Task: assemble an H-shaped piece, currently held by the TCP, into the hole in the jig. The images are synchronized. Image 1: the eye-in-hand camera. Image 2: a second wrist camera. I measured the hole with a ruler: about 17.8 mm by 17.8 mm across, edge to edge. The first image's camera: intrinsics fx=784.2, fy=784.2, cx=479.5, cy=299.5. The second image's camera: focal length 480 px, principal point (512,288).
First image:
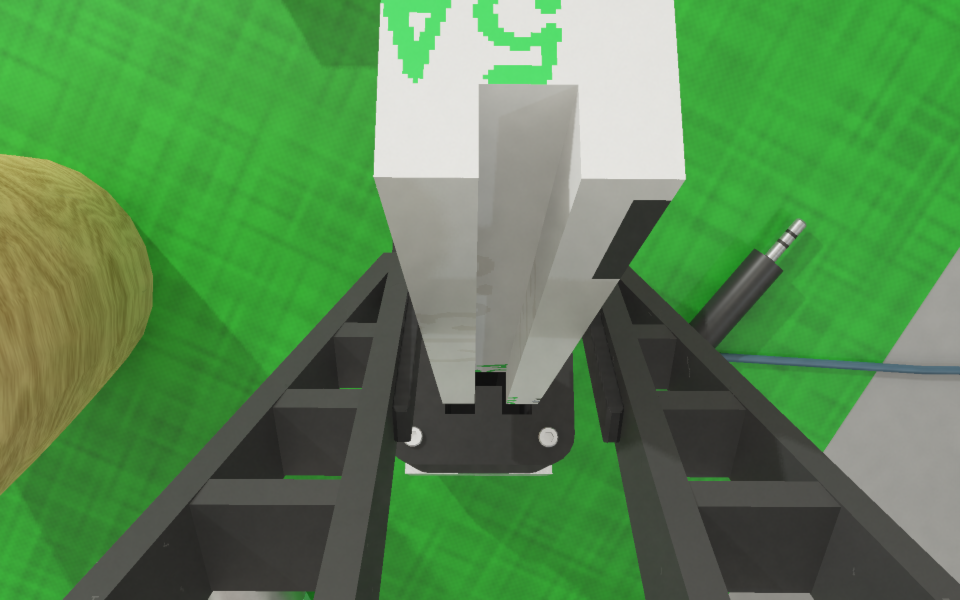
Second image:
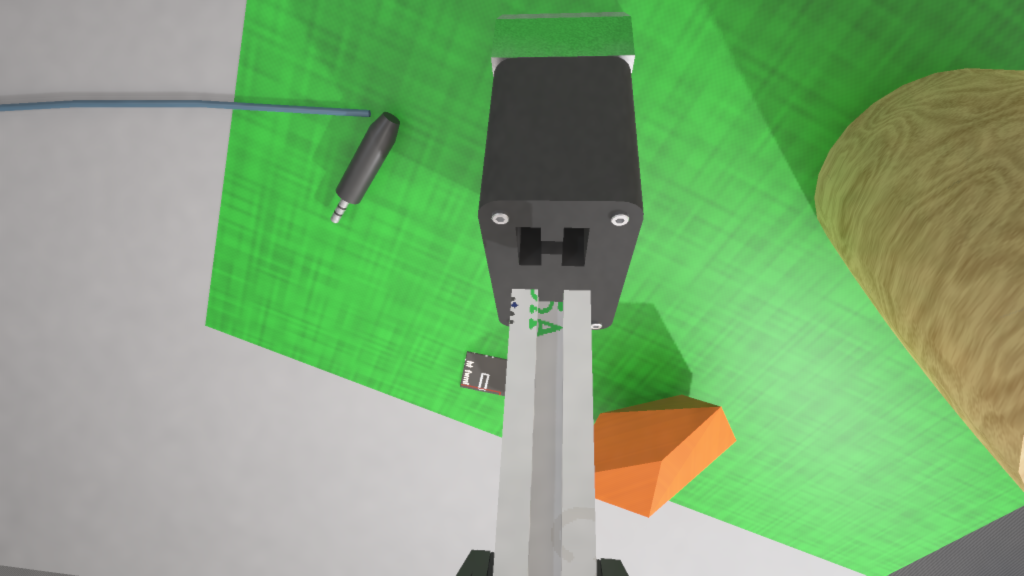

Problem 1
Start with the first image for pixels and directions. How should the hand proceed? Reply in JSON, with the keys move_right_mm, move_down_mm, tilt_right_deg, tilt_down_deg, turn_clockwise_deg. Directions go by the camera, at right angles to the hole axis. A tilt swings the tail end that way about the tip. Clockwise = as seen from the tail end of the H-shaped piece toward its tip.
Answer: {"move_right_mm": 0.0, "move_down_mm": 0.0, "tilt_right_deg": 0, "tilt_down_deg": 0, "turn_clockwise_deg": 0}
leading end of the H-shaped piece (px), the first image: (490,356)
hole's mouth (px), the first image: (488,371)
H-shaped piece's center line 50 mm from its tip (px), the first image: (498,285)
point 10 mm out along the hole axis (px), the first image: (489,362)
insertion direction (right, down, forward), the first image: [-0.01, 0.25, 0.97]
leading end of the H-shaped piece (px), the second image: (550,307)
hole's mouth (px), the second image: (551,247)
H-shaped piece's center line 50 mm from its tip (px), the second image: (545,542)
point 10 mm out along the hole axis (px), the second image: (551,281)
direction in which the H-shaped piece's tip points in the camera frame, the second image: [0.06, -0.88, 0.47]
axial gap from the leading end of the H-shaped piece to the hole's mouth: 17 mm
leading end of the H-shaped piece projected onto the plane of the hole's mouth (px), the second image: (551,247)
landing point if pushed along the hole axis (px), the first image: (488,371)
